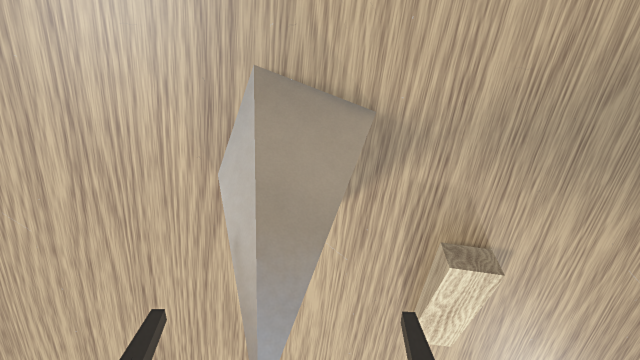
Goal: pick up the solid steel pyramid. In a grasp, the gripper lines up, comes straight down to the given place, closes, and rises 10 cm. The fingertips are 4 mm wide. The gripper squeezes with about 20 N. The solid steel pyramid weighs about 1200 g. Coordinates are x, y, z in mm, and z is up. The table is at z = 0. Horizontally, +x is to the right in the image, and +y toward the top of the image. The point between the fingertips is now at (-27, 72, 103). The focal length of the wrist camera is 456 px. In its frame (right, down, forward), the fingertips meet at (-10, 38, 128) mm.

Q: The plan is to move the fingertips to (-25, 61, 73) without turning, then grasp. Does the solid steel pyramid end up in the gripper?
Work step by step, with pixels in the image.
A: Open fingertips: (200, 273) and (390, 275)
Their height above the table: 73 mm
Way in: clear.
The fingers overlap it by 12 mm from their tips.
They meet a corner or a slope.
That's too steep for friction to hold.
Answer: No.
